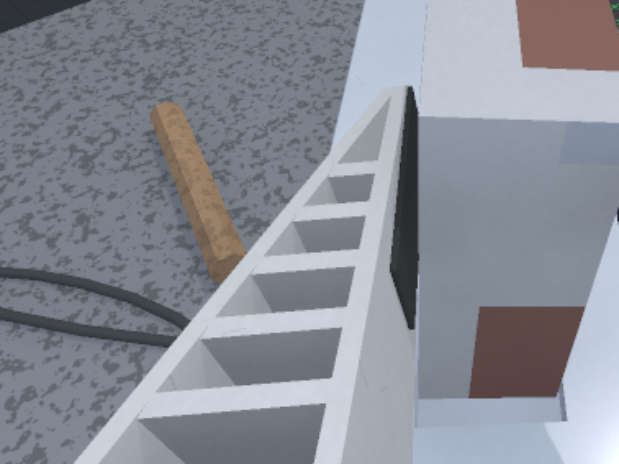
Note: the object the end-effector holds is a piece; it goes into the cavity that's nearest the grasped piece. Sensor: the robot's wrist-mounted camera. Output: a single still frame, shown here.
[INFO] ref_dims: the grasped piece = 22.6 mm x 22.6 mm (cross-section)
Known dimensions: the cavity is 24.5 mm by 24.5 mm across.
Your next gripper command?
Swing the piece's upper end 3 deg left and 3 deg farther from the camera, pivoting on its tip. Shift the piece 0.0029 m closer to the camera. Then guide it straight in.
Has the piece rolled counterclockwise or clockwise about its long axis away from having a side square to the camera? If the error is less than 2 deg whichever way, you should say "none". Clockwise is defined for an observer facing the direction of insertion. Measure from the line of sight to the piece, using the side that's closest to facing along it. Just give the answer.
counterclockwise
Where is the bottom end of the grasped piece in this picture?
(486, 333)
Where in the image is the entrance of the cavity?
(489, 352)
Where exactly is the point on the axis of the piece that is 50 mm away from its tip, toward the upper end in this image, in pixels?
(514, 131)
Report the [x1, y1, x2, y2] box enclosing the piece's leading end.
[418, 277, 556, 399]
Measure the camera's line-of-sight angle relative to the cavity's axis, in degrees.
29 deg
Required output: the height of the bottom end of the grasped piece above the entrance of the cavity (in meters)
0.0013 m
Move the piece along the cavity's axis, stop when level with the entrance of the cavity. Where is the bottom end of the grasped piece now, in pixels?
(486, 337)
